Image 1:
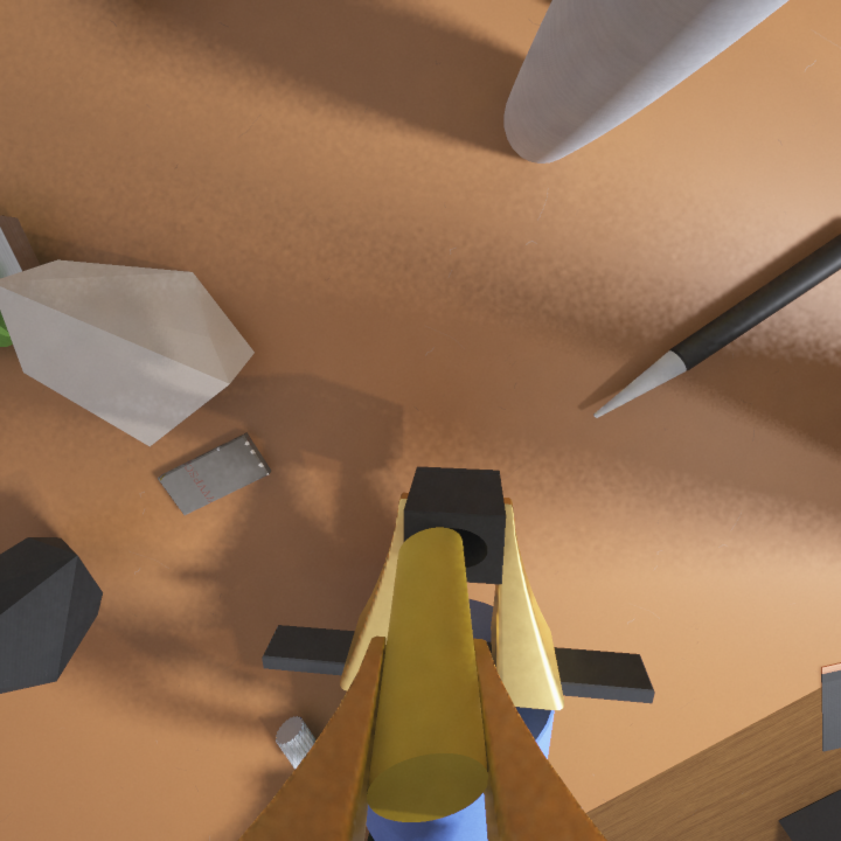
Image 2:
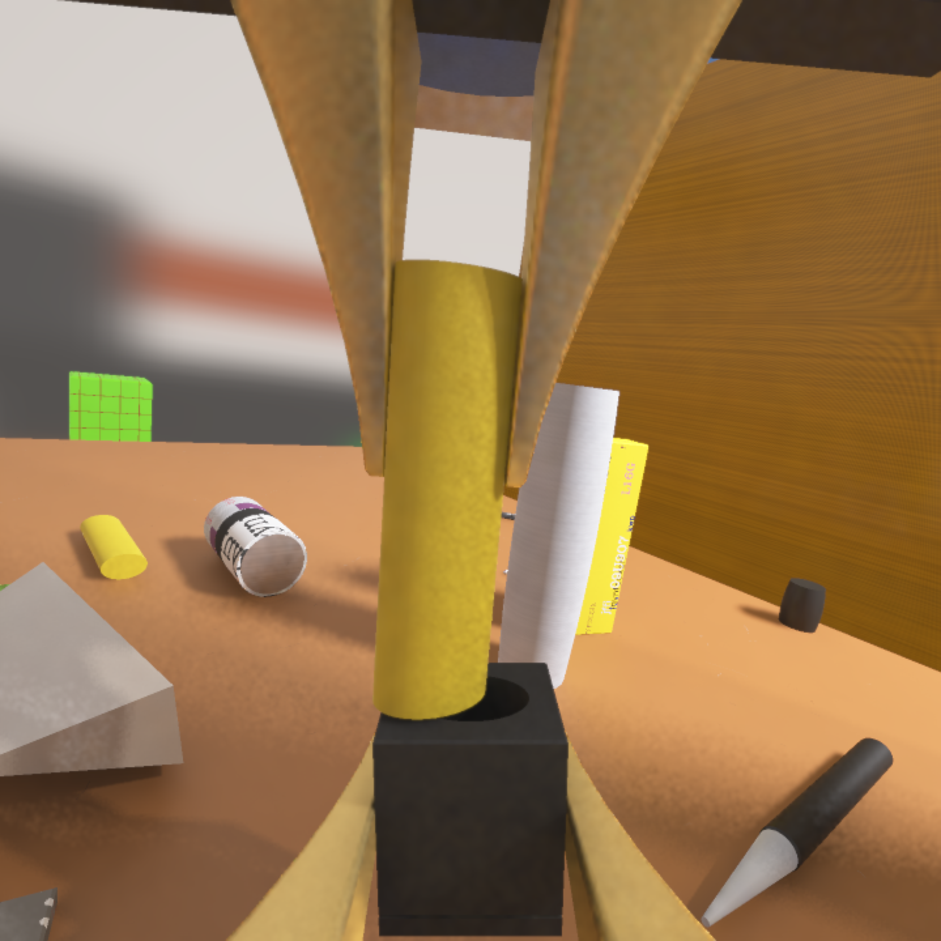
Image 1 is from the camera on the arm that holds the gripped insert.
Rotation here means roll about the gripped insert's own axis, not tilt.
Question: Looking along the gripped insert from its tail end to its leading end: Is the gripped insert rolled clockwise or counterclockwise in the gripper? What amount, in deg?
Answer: 25° counterclockwise

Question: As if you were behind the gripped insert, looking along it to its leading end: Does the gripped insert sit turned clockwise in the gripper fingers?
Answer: no

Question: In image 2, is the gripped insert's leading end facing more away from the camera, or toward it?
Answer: away
